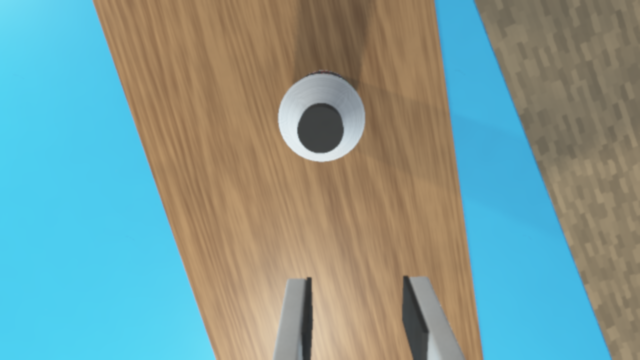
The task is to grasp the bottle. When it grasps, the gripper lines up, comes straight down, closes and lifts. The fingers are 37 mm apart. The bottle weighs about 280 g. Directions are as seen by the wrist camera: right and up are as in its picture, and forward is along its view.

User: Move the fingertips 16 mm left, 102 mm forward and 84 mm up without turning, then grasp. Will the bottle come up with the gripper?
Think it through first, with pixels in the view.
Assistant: Open fingertips: [291, 126] and [347, 125]
Their height above the table: 140 mm
Way in: clear.
The fingers overlap it by 28 mm from their tips.
Width at the pads: 27 mm
Once gripped, the pads press on it head-on.
Weight: about 280 g
Center of mass: [322, 111], 2 mm horizontally from the middle of where it's gripped
The pads can hold that.
Answer: Yes.
